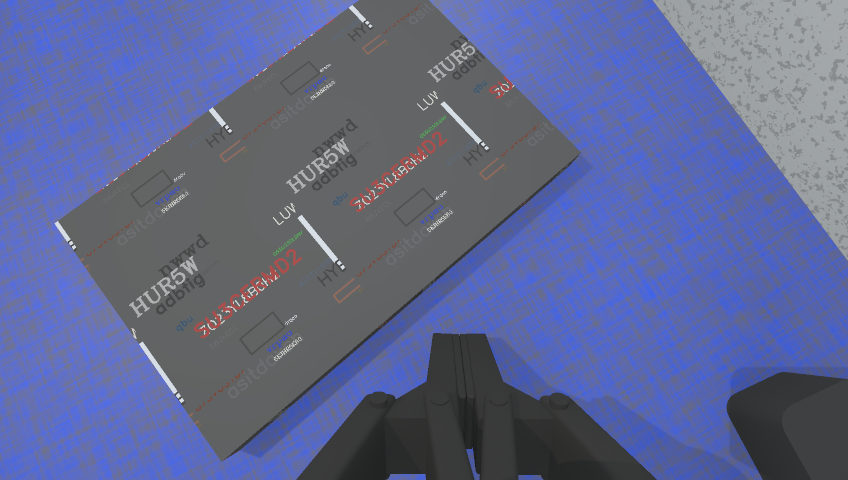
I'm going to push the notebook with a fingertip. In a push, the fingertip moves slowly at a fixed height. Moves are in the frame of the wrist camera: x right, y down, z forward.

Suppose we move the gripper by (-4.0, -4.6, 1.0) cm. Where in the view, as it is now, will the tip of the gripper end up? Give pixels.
(343, 220)

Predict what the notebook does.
It slides along with almost no turn.

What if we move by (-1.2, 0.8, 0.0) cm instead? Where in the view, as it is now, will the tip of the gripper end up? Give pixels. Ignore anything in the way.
(423, 381)

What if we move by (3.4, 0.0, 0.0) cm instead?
(561, 357)

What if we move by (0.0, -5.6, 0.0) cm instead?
(458, 186)
